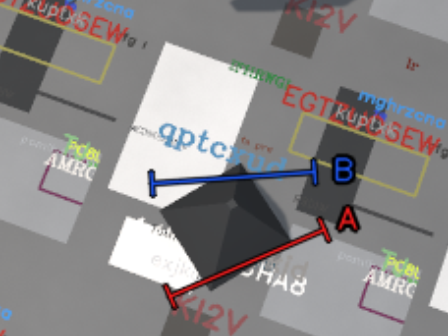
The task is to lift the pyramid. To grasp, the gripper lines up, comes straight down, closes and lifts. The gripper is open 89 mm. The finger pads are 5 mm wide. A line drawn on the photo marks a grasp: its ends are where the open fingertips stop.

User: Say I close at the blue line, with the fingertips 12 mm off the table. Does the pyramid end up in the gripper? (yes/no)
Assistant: no
